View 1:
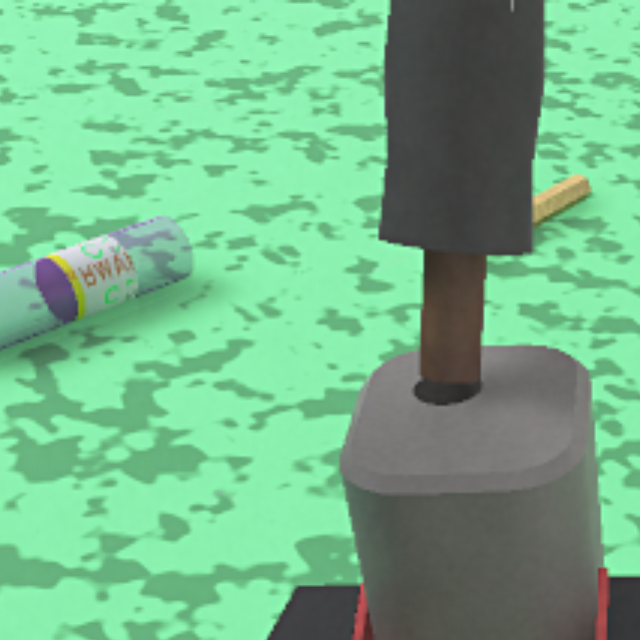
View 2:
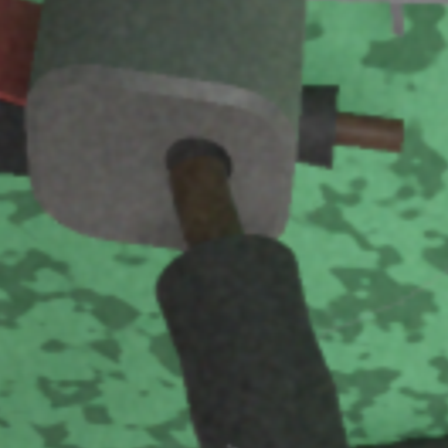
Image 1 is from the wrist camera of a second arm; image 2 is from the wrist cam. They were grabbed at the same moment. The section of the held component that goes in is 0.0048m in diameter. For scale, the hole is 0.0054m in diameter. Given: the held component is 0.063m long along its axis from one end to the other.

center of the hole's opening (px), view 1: (447, 387)
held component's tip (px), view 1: (449, 377)
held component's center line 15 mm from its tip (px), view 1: (459, 172)
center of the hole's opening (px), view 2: (198, 163)
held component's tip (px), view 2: (195, 174)
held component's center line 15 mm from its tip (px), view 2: (243, 335)
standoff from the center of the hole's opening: 0.9 mm
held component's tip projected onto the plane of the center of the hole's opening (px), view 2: (196, 165)
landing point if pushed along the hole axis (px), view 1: (451, 388)
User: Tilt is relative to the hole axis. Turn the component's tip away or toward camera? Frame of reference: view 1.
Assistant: away
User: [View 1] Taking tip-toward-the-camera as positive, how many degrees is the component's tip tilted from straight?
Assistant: 17.4 degrees
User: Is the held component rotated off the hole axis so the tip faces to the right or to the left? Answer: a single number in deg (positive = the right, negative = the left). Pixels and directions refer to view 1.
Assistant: -11.0
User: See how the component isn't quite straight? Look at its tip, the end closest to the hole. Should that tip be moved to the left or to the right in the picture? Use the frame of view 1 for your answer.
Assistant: Right
